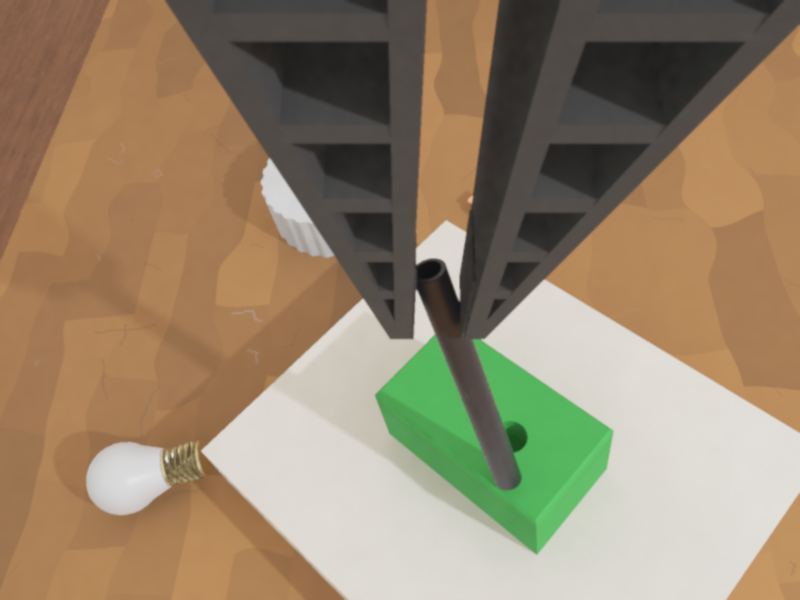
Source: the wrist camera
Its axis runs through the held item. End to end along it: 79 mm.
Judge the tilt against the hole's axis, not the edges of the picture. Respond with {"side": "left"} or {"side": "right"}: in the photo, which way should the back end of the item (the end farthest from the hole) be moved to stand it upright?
{"side": "right"}

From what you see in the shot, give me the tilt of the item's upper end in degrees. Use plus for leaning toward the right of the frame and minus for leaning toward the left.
-9°

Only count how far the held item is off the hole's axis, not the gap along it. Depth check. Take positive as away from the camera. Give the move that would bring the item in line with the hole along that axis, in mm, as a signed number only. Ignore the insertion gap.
+13.1

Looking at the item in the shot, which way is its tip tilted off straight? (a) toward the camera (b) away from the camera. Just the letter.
a

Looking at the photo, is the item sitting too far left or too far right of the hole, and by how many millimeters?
Too far left, 1.5 mm

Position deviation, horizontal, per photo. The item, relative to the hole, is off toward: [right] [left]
Left

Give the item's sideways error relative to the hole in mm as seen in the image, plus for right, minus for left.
-1.5 mm
